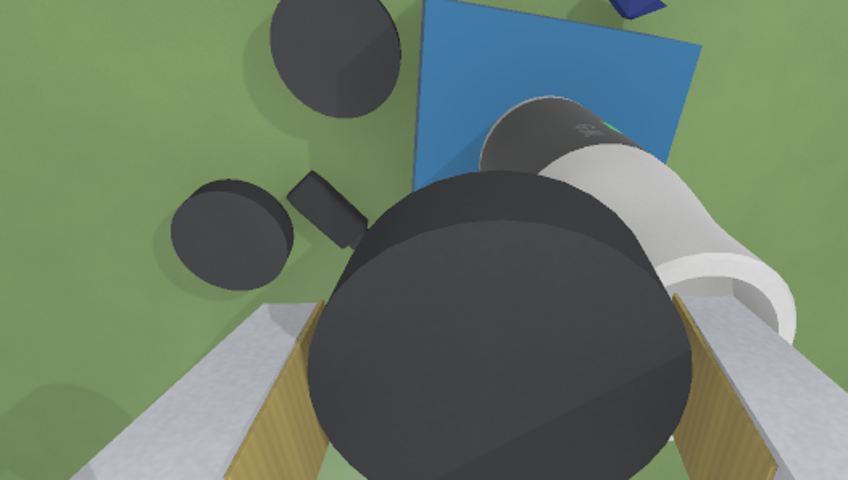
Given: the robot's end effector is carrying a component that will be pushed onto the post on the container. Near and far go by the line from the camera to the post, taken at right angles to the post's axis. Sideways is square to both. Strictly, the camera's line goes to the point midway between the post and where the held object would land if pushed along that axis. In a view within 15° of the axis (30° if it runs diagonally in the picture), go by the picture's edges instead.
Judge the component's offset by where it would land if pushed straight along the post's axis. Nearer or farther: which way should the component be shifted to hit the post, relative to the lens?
Farther
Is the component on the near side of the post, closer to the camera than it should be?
Yes
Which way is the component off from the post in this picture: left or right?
left
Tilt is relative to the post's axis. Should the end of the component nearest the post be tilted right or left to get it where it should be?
left
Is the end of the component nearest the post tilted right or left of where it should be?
right
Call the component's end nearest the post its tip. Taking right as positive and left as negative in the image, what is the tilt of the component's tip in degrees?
6.8°
